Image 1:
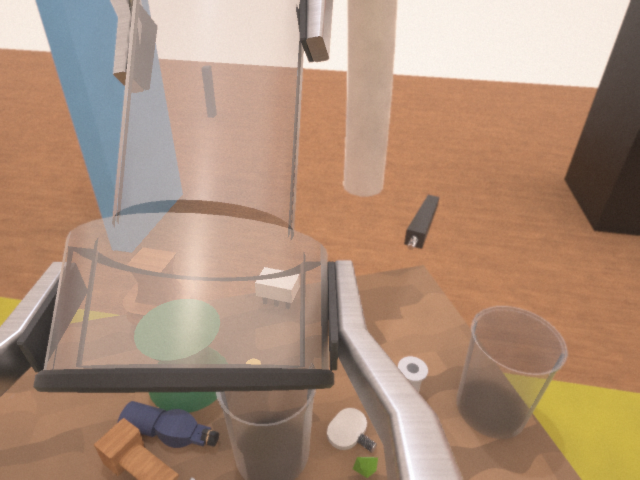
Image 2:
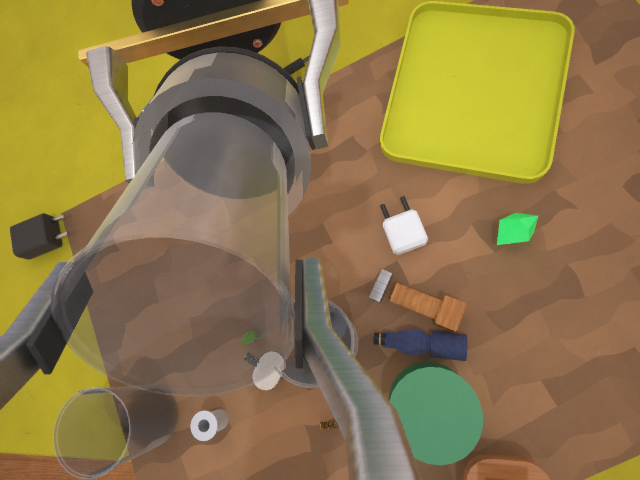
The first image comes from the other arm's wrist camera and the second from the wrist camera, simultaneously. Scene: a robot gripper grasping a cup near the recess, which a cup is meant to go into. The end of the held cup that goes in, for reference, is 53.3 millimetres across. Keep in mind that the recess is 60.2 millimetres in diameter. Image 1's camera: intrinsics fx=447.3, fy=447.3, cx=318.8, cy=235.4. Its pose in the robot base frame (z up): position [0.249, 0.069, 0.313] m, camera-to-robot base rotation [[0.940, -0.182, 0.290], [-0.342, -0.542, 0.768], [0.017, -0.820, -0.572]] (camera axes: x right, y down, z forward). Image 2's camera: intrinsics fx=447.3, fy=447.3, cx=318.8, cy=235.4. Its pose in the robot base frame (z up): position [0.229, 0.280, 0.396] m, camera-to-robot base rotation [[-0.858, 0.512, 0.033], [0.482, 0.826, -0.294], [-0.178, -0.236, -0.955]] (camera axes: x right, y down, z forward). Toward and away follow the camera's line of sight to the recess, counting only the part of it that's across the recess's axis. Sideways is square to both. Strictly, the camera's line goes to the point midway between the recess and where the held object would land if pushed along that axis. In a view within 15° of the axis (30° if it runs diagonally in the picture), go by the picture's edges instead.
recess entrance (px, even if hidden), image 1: (205, 255)
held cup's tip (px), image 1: (207, 232)
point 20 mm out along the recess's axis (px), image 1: (209, 194)
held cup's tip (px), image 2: (221, 175)
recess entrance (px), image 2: (223, 166)
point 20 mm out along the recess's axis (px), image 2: (216, 191)
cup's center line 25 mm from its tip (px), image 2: (211, 209)
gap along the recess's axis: 7.3 mm
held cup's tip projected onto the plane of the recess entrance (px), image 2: (223, 166)
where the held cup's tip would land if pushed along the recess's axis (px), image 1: (205, 255)
